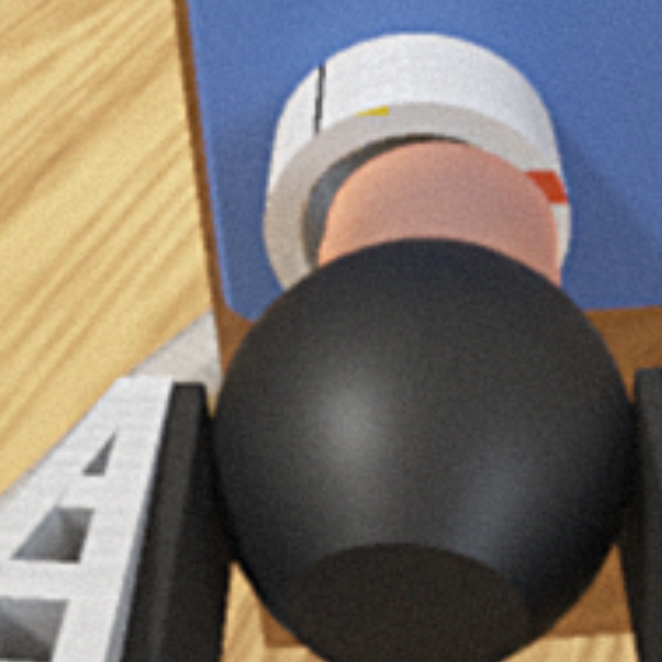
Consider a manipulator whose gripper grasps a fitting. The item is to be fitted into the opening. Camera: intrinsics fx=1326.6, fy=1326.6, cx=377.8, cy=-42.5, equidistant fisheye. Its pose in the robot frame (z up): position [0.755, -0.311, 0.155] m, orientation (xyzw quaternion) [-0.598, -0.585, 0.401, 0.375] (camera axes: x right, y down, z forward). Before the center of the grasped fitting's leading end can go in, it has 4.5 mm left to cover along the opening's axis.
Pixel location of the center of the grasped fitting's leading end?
(442, 234)

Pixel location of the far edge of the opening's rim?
(422, 321)

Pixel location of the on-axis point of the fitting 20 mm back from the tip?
(426, 411)

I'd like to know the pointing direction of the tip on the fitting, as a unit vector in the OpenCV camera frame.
[0.09, -0.40, 0.91]

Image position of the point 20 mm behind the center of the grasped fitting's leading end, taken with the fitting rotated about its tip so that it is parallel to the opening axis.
(453, 411)

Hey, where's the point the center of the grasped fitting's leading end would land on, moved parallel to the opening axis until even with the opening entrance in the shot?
(440, 202)

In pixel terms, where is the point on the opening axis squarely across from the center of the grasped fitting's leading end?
(418, 266)

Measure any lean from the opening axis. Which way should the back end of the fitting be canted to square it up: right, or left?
It should be canted right.

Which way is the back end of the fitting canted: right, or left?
It's canted left.

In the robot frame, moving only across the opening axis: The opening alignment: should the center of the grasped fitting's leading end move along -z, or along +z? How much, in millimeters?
3.0 mm -z

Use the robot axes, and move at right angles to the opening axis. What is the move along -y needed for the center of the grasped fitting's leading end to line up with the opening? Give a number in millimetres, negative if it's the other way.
+1.9

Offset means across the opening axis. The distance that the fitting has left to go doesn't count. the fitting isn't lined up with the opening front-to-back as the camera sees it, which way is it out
forward, toward the camera

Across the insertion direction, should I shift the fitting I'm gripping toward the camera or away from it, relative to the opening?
I should shift it away from the camera.

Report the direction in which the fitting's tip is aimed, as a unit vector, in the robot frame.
[-1.00, 0.09, 0.00]

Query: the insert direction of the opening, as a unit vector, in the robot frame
[-1.00, 0.00, 0.00]

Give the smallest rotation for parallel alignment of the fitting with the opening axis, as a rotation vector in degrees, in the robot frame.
[0, 0, 5]
